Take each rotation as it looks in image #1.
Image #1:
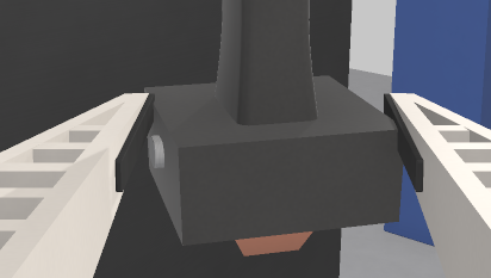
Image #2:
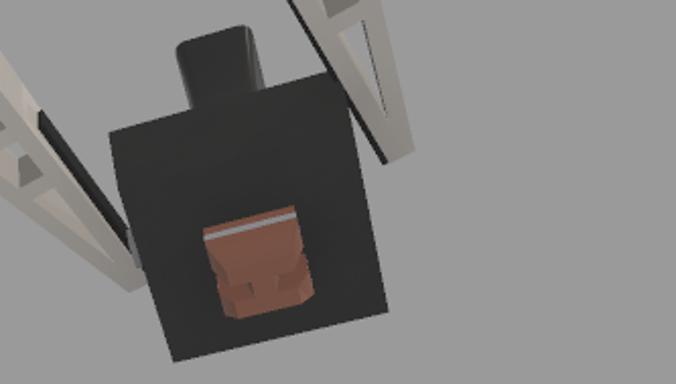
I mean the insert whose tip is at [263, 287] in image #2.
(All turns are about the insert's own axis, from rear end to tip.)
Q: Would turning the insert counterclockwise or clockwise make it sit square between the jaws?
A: Clockwise
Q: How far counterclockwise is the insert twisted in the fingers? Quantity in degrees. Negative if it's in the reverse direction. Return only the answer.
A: 15
